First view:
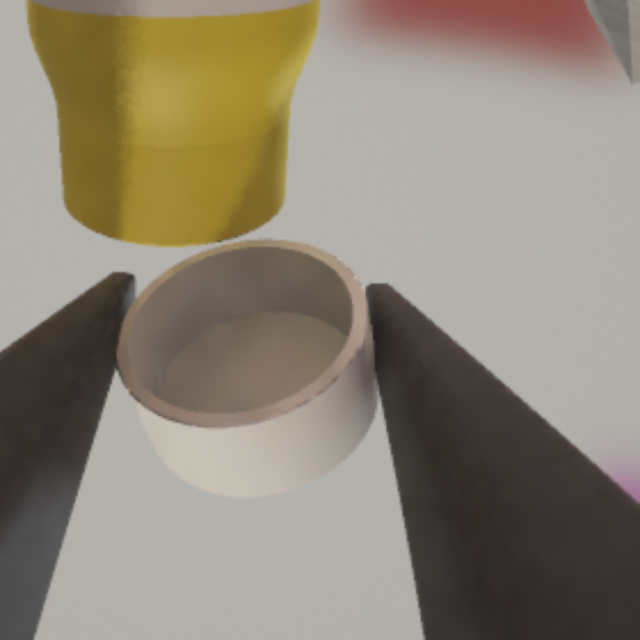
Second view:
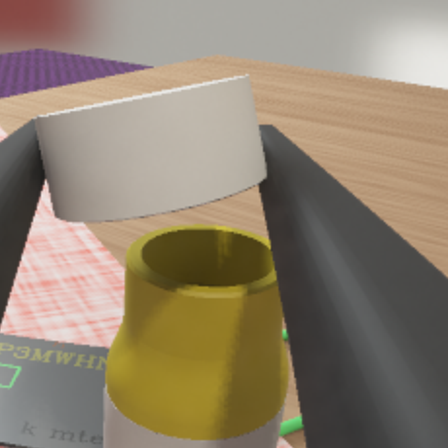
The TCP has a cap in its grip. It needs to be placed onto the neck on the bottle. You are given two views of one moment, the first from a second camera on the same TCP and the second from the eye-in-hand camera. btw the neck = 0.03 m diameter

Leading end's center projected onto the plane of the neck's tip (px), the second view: (156, 274)
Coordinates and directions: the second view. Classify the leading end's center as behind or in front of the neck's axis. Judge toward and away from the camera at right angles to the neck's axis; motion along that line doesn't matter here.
In front
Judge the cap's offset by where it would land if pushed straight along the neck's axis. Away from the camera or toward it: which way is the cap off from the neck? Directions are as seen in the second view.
toward
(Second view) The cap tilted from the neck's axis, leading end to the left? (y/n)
No
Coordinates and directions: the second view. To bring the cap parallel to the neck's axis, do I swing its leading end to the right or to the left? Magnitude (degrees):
Left, 14 degrees
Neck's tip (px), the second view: (208, 255)
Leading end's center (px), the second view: (160, 194)
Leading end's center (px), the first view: (238, 322)
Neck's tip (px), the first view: (174, 195)
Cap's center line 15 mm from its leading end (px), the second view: (142, 103)
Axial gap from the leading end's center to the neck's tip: 14.5 mm
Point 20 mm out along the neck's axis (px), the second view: (217, 149)
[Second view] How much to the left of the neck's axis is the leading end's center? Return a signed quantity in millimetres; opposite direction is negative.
8.9
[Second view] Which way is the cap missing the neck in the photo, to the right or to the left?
It's missing it to the left.
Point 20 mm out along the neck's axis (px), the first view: (175, 318)
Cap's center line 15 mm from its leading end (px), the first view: (259, 392)
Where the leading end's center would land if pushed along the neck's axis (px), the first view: (241, 226)
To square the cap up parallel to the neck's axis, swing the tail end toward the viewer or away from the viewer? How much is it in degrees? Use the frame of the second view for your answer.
Toward, 10 degrees
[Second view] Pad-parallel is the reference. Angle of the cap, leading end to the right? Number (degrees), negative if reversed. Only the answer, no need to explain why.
14
